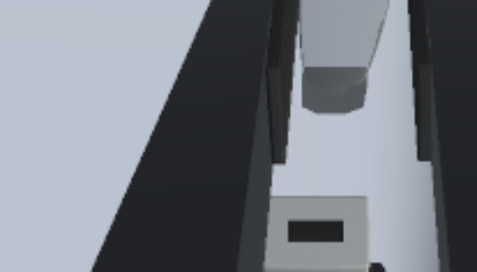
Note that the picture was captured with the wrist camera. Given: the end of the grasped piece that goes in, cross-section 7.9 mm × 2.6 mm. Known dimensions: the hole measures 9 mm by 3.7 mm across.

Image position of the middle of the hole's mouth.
(315, 231)
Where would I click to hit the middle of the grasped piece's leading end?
(331, 108)
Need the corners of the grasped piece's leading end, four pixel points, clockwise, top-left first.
(315, 104), (346, 104), (346, 113), (315, 113)
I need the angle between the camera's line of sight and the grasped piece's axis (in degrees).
22°
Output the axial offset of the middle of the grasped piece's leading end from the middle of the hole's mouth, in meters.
0.0534 m
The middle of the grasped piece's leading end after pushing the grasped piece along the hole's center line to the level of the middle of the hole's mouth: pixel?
(316, 230)
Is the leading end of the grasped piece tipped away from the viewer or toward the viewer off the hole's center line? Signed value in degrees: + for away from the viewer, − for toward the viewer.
0
